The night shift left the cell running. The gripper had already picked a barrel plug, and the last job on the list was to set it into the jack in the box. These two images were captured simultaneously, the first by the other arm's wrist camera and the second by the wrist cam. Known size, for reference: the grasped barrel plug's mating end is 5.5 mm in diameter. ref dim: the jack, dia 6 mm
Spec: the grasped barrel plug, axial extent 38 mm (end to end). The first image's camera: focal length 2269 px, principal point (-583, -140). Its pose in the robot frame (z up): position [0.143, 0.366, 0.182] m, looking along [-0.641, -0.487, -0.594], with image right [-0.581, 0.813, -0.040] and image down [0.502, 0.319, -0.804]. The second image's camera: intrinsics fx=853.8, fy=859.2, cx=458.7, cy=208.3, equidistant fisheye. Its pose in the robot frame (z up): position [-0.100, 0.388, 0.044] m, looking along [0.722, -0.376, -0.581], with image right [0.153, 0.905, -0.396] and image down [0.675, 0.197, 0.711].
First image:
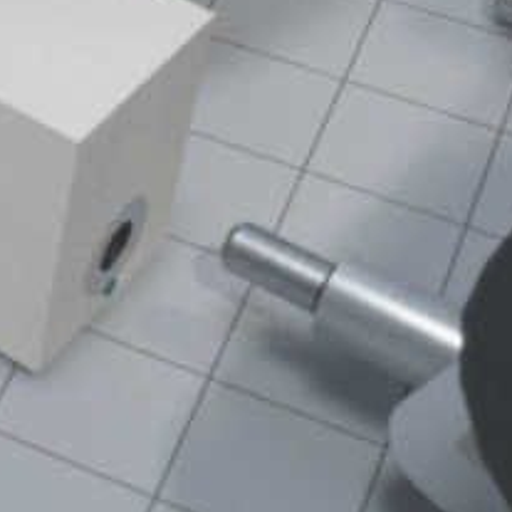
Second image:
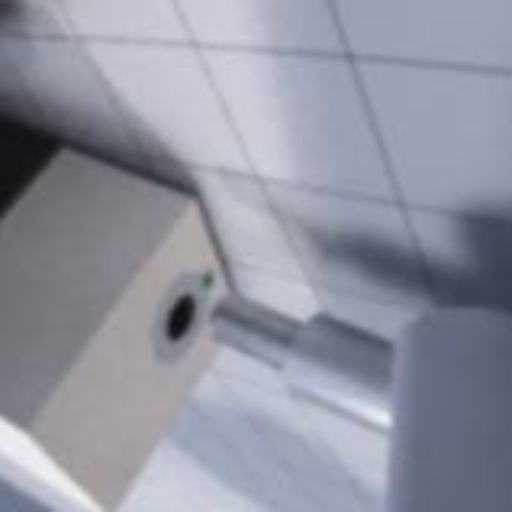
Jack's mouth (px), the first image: (116, 246)
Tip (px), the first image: (229, 241)
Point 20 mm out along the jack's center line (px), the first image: (300, 348)
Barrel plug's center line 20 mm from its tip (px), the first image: (423, 338)
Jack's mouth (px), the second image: (180, 317)
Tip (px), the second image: (220, 313)
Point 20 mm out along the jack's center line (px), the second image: (327, 382)
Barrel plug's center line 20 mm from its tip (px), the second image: (384, 386)
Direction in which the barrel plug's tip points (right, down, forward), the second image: [-0.91, -0.31, 0.28]
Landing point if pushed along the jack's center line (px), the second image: (159, 286)
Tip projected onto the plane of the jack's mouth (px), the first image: (155, 202)
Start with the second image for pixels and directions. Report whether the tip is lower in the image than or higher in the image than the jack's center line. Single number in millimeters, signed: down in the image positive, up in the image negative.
-2
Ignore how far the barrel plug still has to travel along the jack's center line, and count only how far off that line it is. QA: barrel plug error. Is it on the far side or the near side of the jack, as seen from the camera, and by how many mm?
Near side, 7 mm
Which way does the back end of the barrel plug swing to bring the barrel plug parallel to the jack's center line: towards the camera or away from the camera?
Away
